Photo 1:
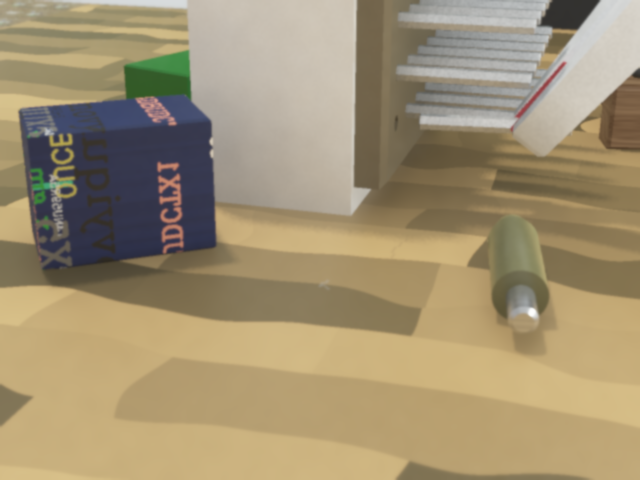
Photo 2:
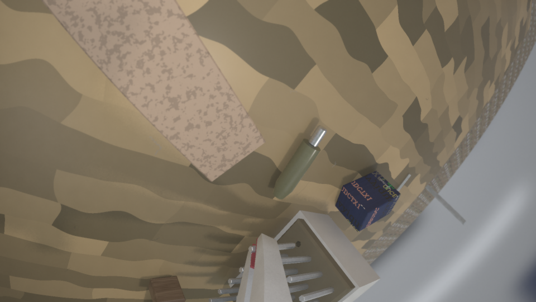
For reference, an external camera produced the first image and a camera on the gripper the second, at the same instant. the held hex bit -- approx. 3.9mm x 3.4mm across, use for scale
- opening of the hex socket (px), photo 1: (396, 123)
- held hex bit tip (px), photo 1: (419, 121)
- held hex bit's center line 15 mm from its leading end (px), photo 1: (481, 124)
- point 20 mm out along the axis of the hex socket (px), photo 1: (476, 129)
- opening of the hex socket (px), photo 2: (298, 244)
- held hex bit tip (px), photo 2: (293, 245)
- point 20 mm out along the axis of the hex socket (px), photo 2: (279, 243)
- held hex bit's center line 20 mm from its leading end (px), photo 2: (271, 247)
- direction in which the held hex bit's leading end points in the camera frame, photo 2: [0.71, 0.19, 0.68]
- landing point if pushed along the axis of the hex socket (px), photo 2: (298, 245)
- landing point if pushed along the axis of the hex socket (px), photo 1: (396, 119)

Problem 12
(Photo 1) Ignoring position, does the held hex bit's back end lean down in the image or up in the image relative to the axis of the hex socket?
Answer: up

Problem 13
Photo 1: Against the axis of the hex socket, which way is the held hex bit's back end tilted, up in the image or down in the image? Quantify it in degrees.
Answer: up, 2°

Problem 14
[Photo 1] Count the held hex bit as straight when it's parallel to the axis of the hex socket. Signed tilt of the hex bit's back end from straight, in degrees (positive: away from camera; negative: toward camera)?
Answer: +5°

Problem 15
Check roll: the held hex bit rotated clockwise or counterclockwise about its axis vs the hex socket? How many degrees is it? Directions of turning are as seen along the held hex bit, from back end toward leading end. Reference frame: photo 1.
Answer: Hard to tell from this view: somewhere between 22° clockwise and 7° counterclockwise. I'd look again from closer, or from another side.

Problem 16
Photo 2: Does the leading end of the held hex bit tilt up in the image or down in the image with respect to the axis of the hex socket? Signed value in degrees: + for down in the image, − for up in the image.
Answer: -4

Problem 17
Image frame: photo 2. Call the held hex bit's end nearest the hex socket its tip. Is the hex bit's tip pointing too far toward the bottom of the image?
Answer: No
